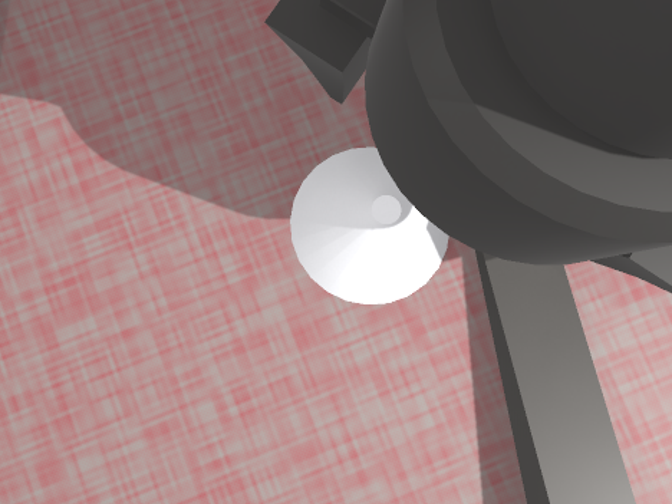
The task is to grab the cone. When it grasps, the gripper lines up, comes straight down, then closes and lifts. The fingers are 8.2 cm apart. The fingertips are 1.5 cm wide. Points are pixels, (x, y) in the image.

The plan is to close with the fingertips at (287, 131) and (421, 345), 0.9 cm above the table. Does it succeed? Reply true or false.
false
